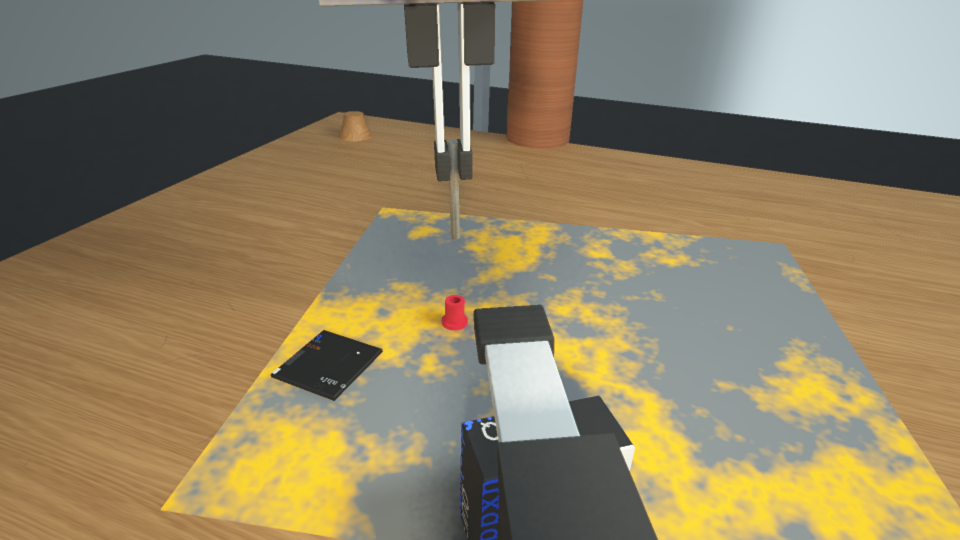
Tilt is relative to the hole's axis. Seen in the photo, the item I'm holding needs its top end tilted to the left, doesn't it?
No
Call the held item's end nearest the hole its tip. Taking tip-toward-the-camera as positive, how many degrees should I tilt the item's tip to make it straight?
5 degrees
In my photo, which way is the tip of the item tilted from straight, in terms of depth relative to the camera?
Away from the camera
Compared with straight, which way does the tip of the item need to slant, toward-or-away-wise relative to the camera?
Toward the camera
